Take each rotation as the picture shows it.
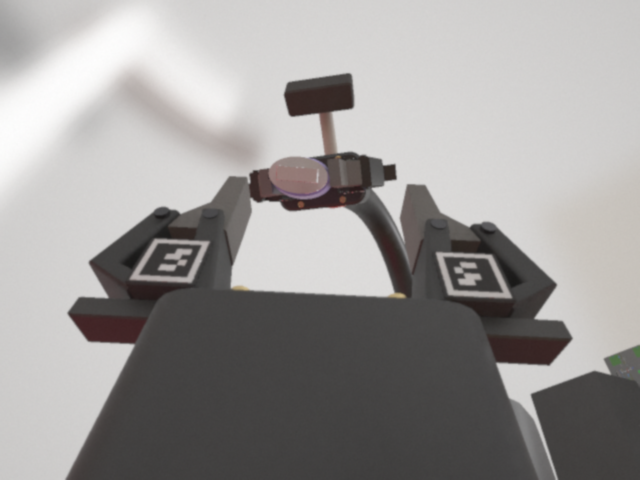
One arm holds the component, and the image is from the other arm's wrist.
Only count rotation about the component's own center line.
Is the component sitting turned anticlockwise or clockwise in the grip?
clockwise

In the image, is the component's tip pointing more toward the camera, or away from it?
toward
